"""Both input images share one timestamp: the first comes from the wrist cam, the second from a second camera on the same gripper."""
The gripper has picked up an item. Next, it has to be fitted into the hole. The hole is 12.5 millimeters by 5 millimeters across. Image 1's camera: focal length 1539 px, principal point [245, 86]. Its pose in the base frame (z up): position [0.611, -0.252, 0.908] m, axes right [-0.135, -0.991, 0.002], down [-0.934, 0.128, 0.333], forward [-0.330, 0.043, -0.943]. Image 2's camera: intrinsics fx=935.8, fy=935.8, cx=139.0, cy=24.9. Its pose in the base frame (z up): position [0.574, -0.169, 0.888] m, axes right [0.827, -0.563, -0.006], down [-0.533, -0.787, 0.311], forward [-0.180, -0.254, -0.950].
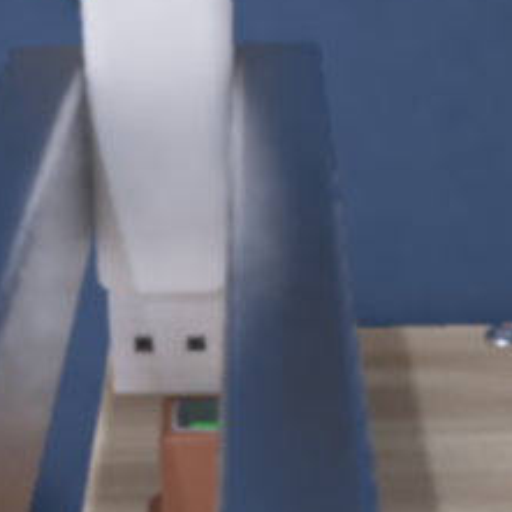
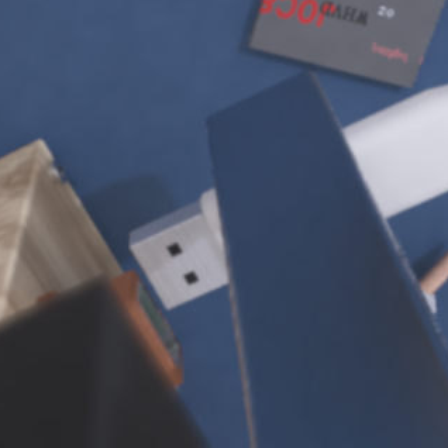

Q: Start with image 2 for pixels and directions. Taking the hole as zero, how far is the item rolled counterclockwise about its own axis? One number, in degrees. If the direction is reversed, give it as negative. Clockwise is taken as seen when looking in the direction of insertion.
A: 0
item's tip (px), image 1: [173, 382]
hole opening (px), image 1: [238, 414]
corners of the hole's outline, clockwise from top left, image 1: [177, 402], [298, 400], [300, 426], [175, 429]
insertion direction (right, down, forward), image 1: [0.02, 0.94, 0.33]
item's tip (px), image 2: [148, 271]
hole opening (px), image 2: [159, 324]
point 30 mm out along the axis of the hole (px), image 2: [347, 241]
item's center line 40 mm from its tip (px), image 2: [398, 157]
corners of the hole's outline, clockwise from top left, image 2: [139, 282], [177, 346], [179, 368], [139, 302]
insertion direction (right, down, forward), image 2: [-0.89, 0.44, 0.15]
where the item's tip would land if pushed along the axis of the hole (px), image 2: [138, 275]
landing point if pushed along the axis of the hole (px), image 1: [173, 396]
